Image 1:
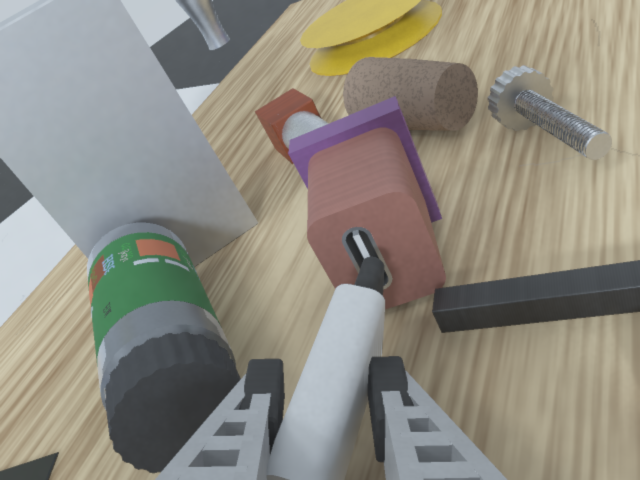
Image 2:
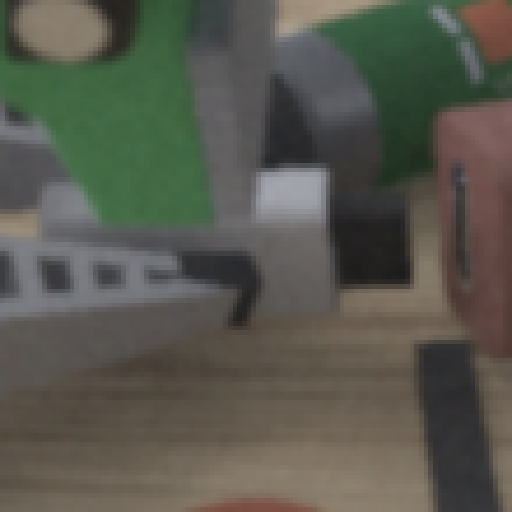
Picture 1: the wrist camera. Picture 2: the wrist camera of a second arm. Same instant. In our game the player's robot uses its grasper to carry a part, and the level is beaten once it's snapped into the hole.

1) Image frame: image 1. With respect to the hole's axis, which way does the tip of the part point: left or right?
right
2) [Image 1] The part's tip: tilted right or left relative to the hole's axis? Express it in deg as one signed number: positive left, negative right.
-20
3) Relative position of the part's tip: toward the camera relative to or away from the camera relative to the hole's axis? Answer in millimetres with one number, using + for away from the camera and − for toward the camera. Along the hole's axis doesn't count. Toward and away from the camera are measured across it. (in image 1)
1
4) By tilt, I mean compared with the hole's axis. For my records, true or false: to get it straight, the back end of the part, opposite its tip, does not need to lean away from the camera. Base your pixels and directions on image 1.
True
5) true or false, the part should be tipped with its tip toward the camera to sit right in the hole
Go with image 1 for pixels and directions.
false
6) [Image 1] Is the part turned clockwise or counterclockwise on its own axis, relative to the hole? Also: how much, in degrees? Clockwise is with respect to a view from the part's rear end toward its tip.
clockwise, 23°
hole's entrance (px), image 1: [367, 260]
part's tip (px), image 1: [373, 283]
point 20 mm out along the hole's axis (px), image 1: [374, 318]
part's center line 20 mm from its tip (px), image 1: [348, 354]
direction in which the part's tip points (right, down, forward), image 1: [0.31, -0.68, 0.67]
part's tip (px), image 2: [410, 241]
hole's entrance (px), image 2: [462, 225]
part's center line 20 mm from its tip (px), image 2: [272, 245]
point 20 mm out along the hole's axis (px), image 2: [330, 249]
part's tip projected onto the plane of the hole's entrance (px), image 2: [463, 231]
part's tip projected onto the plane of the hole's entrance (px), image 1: [370, 261]
